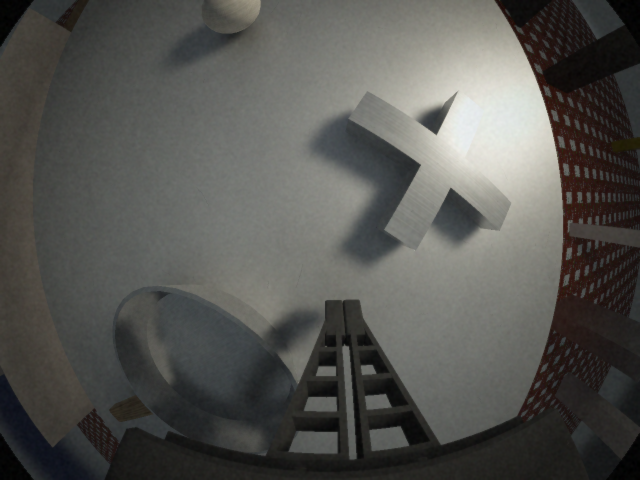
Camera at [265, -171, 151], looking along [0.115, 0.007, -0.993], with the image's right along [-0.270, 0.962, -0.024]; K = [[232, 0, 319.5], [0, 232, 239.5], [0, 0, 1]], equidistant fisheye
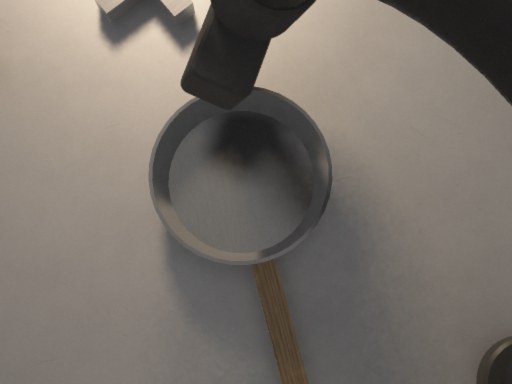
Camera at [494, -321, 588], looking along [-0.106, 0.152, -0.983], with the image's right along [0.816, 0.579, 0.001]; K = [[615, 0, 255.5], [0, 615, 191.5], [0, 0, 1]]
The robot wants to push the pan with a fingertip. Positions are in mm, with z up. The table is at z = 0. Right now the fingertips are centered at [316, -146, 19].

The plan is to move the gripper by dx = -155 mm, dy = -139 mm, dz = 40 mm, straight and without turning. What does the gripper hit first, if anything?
Nothing

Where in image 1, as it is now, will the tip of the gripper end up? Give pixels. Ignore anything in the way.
[193, 12]

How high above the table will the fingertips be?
59 mm

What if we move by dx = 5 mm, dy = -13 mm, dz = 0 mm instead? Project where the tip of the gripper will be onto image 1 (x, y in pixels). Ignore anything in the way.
[319, 308]
